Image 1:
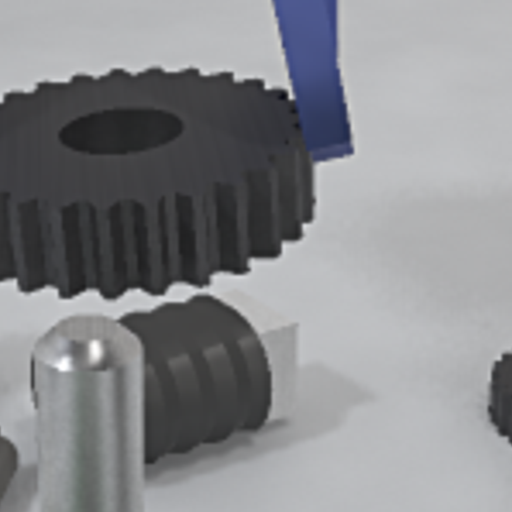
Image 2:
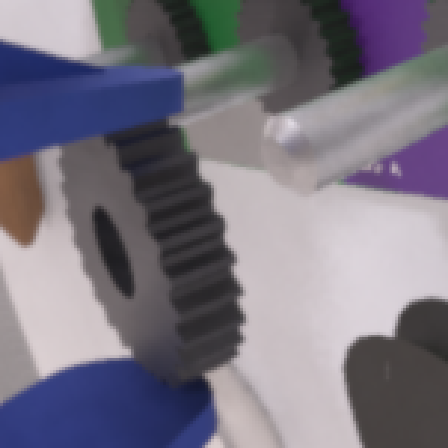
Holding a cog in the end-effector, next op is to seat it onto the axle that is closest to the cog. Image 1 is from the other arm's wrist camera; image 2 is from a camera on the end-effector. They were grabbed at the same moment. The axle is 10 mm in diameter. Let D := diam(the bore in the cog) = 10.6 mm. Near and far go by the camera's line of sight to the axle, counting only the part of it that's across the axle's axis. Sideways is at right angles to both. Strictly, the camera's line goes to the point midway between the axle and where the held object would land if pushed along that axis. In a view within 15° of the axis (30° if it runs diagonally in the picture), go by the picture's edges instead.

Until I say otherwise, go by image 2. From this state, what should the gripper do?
Swing the cog's rear end 5° toward the bottom of the picture, pivoting on its leading end. Move the cog 1.9 mm toward the top of the picture and 6.4 mm toward the viewer. Then slide it straight on.
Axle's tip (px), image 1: x=87, y=327
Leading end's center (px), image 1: x=128, y=213
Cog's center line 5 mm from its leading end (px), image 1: x=123, y=159
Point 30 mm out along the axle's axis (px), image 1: x=80, y=9
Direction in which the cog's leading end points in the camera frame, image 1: [0.11, 0.92, 0.38]
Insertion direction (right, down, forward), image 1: [0.03, 0.94, 0.33]
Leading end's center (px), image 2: x=171, y=231
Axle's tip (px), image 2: x=277, y=162
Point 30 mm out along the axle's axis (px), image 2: x=51, y=267
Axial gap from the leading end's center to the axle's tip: 13.3 mm
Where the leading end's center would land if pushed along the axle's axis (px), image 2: x=260, y=188
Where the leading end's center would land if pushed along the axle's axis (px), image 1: x=130, y=353
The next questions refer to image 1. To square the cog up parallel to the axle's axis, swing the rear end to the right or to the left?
Right
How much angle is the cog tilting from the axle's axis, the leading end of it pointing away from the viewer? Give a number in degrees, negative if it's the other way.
3
